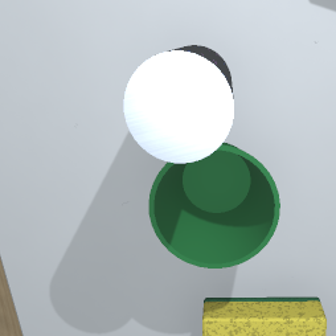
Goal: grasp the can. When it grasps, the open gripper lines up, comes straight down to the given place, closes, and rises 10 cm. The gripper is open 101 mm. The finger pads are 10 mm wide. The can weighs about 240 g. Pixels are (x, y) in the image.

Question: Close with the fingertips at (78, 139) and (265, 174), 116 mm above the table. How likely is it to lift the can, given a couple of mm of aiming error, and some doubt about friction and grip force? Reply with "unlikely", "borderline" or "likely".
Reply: unlikely
